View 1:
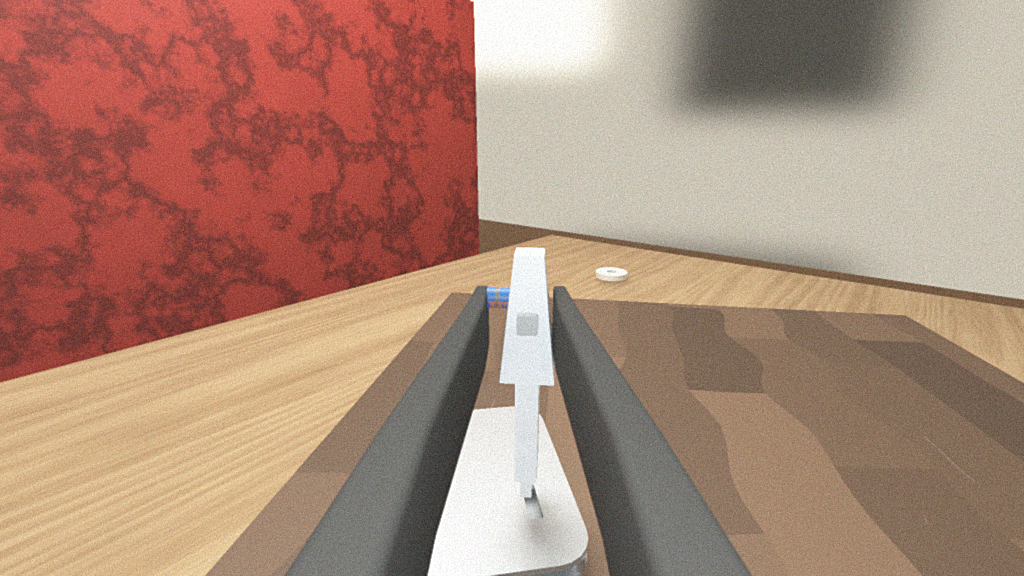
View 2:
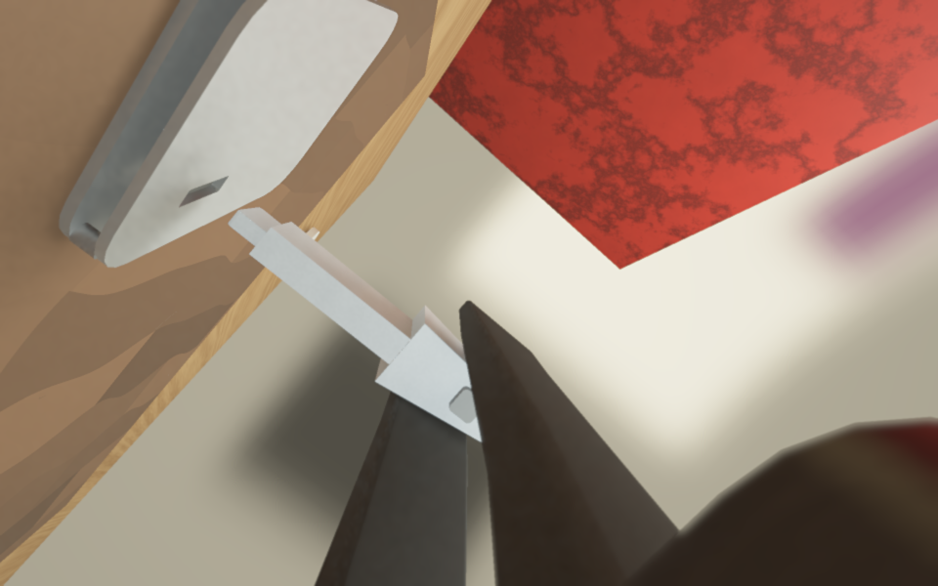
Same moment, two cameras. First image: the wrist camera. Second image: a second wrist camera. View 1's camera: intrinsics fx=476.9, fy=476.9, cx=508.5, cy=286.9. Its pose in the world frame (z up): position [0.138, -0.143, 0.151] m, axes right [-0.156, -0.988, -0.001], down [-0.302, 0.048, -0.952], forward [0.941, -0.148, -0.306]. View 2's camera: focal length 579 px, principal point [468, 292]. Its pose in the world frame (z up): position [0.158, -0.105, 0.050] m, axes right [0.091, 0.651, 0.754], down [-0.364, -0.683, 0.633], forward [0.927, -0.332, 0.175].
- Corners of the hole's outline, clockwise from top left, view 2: [189, 190], [229, 175], [218, 191], [177, 208]

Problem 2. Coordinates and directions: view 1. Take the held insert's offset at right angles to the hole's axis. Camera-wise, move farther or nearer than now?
Farther

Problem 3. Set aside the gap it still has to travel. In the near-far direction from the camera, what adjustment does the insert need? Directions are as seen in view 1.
Move it farther from the camera.
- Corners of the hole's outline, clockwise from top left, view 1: [520, 485], [533, 483], [543, 517], [529, 519]

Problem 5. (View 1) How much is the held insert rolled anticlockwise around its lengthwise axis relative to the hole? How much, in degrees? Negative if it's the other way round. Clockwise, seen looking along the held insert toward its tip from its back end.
-14

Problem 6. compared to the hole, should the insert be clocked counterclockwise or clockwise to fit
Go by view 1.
counterclockwise
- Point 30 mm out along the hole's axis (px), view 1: [532, 437]
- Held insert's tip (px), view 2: [244, 214]
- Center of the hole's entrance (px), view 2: [205, 190]
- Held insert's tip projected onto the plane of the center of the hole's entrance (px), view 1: [526, 504]
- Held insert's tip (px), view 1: [526, 482]
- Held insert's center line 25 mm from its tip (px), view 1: [527, 426]
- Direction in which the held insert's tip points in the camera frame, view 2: [-0.75, -0.63, -0.17]

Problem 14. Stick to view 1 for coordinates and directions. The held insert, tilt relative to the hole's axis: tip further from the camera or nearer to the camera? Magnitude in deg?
0°

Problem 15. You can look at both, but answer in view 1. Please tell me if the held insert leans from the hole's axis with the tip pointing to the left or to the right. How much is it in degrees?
0°
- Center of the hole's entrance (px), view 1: [531, 500]
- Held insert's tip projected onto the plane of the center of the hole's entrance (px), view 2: [206, 184]

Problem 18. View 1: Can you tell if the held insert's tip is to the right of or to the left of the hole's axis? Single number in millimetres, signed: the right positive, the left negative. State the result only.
-2
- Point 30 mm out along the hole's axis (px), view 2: [304, 270]

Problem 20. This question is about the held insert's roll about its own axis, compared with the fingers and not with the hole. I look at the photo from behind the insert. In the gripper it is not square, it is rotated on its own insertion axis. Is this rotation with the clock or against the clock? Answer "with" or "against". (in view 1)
with

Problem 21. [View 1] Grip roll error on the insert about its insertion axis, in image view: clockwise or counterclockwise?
clockwise
